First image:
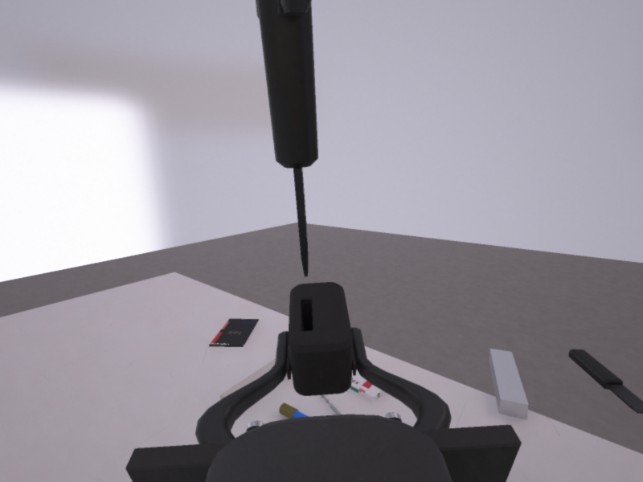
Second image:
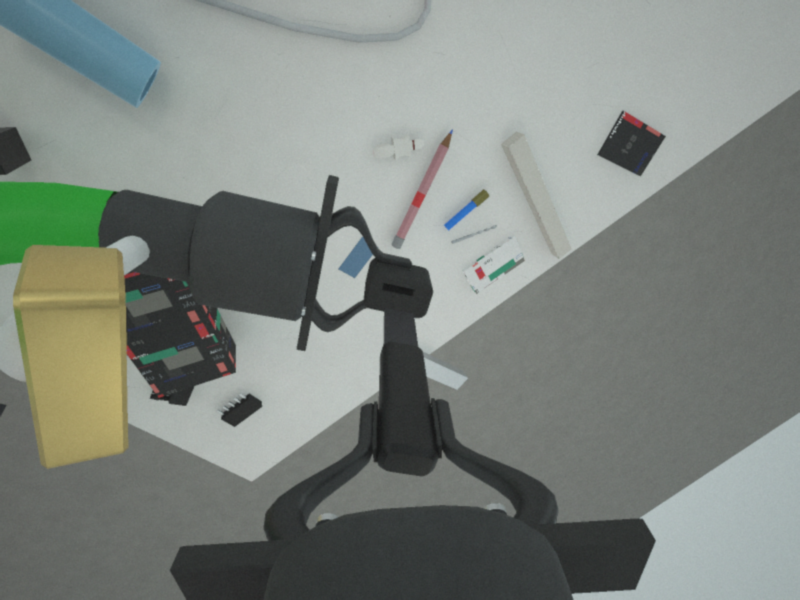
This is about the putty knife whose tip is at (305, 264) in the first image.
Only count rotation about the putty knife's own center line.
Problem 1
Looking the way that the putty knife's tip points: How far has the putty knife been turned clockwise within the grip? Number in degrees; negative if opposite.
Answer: +17
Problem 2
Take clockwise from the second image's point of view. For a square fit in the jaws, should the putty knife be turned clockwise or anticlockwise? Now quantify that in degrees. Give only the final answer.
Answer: 17 degrees anticlockwise
